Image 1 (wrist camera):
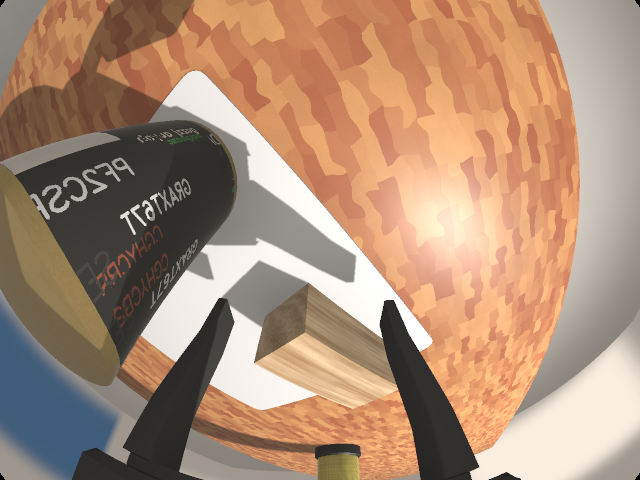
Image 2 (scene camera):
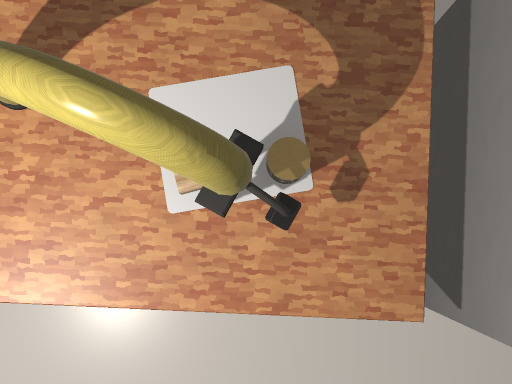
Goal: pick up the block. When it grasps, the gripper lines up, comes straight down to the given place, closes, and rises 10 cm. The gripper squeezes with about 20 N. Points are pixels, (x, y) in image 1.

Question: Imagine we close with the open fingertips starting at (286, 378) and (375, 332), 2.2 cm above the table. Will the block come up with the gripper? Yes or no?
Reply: Yes
